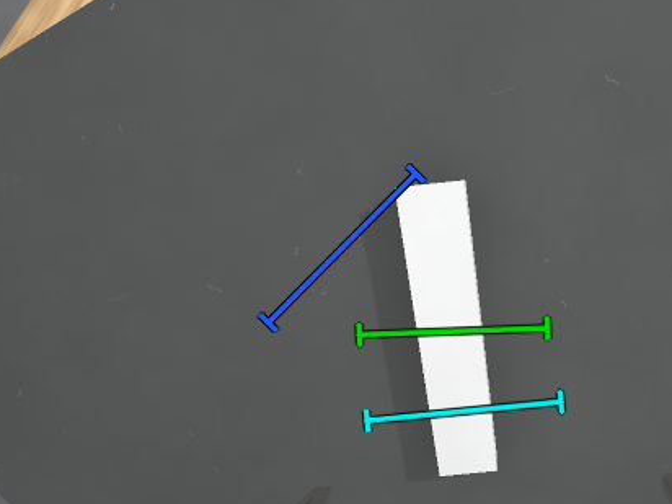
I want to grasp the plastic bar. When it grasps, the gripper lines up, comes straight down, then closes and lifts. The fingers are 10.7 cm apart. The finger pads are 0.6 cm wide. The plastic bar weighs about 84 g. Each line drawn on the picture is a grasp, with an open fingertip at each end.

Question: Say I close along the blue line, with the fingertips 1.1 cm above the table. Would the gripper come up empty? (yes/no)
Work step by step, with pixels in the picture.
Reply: Open fingertips: (268, 322) and (415, 173)
Way in: clear.
The fingers overlap it by 0.7 cm from their tips.
They only catch its edge, so the first finger pushes it aside.
Answer: yes
